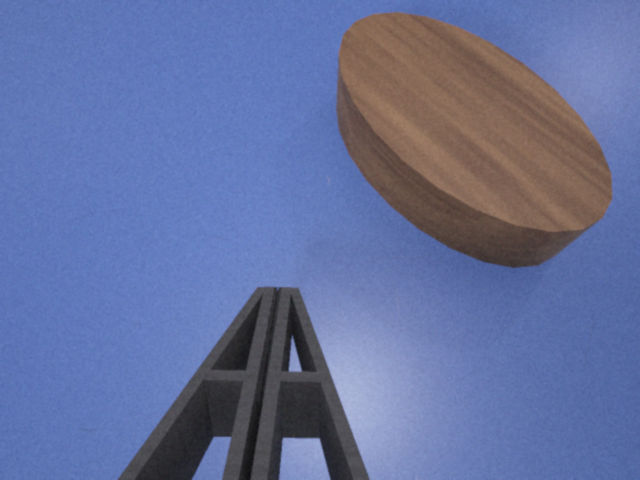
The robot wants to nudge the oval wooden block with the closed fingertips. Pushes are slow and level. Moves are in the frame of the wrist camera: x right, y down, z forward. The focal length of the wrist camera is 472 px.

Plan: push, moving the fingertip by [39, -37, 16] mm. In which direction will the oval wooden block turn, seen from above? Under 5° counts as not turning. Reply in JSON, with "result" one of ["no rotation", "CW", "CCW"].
{"result": "no rotation"}

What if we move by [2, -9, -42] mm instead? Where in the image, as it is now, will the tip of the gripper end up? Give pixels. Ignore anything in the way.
[270, 282]
